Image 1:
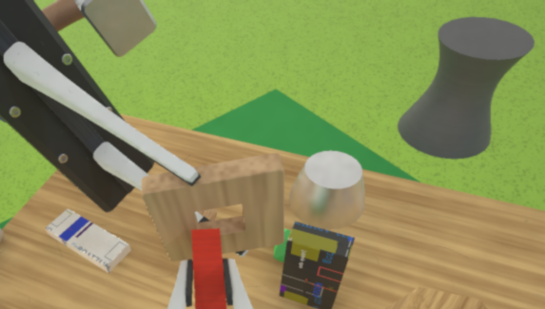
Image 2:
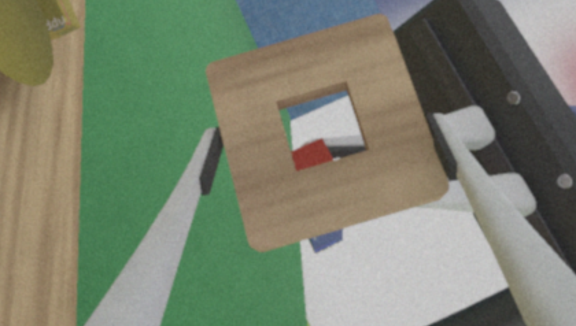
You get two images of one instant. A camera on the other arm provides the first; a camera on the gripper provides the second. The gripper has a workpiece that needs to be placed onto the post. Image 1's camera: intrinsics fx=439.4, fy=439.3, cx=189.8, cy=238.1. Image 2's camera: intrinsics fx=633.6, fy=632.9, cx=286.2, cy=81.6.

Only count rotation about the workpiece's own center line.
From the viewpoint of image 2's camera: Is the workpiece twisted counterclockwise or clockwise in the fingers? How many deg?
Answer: 13° counterclockwise
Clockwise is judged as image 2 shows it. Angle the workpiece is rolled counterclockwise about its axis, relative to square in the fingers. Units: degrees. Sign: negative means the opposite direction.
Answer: 13
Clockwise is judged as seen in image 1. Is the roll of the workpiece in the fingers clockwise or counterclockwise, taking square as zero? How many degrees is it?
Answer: 13° clockwise
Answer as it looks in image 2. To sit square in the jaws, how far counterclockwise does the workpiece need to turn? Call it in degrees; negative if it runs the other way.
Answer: -13
